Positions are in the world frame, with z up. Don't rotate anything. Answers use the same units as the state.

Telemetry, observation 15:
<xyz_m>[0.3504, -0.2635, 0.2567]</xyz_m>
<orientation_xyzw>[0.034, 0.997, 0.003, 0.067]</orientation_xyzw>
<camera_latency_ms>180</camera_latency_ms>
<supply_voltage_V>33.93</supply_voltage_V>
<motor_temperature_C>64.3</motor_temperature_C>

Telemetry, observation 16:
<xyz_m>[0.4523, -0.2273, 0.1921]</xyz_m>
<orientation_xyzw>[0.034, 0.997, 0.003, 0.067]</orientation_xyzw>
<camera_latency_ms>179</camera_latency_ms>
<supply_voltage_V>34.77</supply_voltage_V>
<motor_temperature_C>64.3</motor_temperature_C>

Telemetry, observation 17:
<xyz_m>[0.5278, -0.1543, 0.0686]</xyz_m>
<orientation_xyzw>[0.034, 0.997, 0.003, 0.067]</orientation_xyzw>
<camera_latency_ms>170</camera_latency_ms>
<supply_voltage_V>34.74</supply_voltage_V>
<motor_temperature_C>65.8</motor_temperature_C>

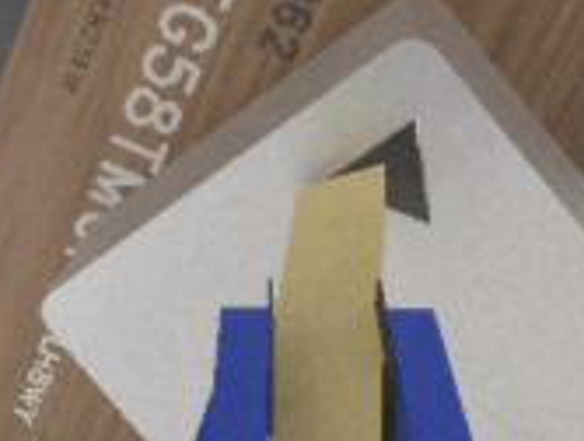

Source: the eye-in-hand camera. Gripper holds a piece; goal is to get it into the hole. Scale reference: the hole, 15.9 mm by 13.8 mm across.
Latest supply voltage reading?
34.74 V
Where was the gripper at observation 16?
[0.4523, -0.2273, 0.1921]
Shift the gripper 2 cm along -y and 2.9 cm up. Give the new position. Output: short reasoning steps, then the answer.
Now at [0.5278, -0.1543, 0.0686]
Move by [0.0000, -0.0200, 0.0290]
x: 0.5278 + 0.0000 = 0.5278
y: -0.1543 - 0.0200 = -0.1743
z: 0.0686 + 0.0290 = 0.0976
=> [0.5278, -0.1743, 0.0976]
